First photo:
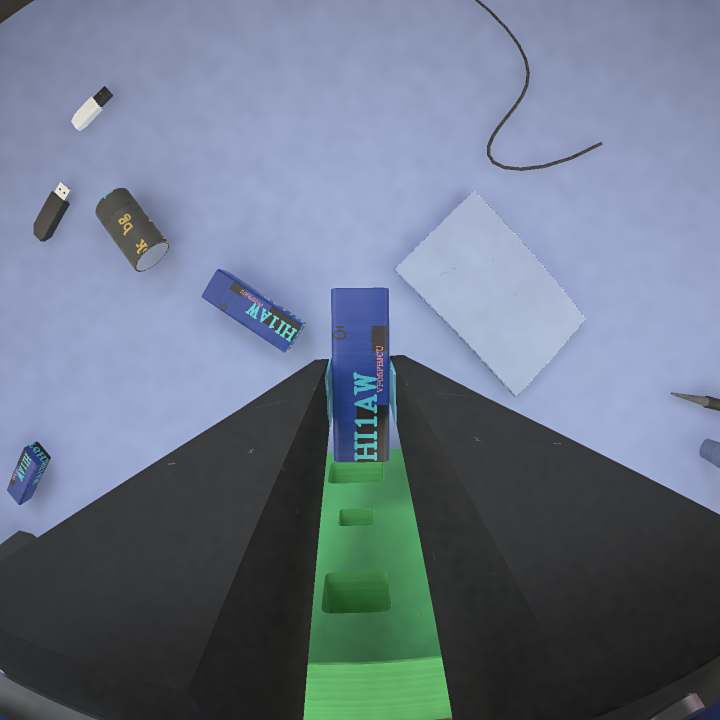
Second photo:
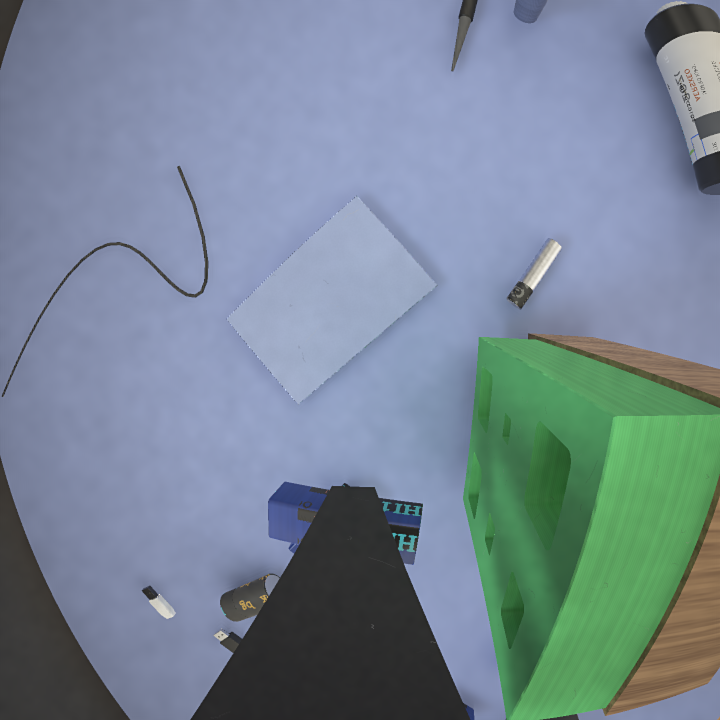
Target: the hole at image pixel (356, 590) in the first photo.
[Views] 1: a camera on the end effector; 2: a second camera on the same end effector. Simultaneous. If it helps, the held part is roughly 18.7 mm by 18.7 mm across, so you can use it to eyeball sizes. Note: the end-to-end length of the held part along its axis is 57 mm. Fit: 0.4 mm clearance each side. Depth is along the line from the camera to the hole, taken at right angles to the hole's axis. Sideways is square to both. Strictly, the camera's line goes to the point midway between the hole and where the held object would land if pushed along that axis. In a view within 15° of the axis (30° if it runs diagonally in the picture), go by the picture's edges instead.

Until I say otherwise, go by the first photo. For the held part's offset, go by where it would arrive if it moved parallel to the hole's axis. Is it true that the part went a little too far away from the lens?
Yes
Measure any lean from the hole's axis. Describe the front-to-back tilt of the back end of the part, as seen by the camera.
Leaning away from the camera
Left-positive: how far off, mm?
-4.3 mm
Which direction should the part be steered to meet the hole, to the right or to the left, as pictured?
It should be steered to the left.
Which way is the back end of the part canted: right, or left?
It's canted right.
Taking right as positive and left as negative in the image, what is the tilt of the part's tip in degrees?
-3°
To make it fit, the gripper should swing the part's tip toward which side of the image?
Right
